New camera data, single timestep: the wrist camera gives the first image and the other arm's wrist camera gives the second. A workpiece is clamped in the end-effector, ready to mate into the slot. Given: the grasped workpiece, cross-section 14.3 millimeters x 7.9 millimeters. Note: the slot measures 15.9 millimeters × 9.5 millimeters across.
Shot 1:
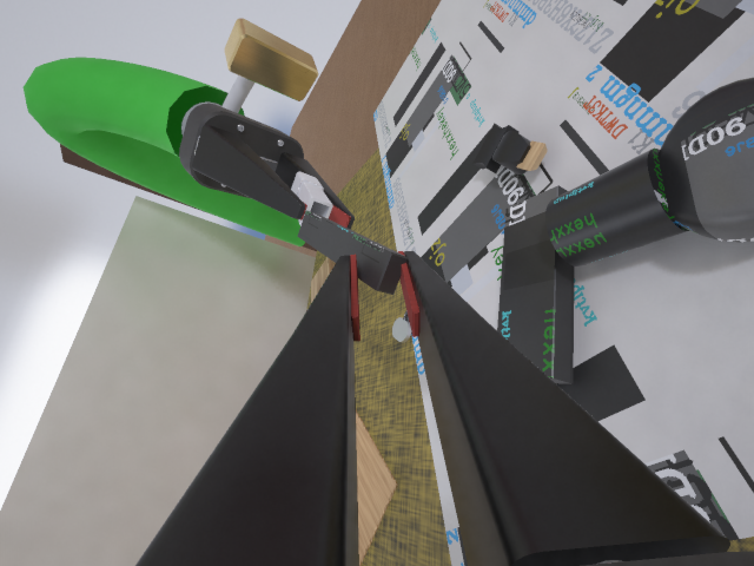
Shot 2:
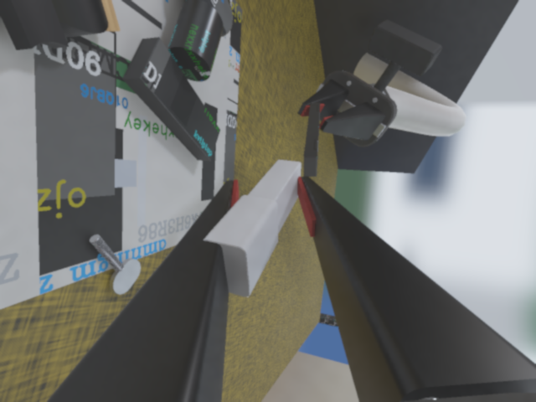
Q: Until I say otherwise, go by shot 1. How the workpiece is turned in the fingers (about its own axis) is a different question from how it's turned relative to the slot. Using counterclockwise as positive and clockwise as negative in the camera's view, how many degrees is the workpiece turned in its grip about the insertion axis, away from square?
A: -27.0°
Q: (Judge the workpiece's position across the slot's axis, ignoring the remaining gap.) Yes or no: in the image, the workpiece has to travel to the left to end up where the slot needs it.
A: No
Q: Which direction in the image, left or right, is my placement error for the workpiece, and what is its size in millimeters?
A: Left, 6 mm
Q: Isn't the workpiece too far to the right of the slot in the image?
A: No
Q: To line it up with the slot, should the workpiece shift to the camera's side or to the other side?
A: the other side
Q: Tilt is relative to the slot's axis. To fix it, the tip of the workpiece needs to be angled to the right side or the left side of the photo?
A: It needs to be angled to the right side.
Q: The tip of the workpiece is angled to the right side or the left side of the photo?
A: It is angled to the left side.
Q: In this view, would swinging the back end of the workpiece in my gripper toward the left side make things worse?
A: No
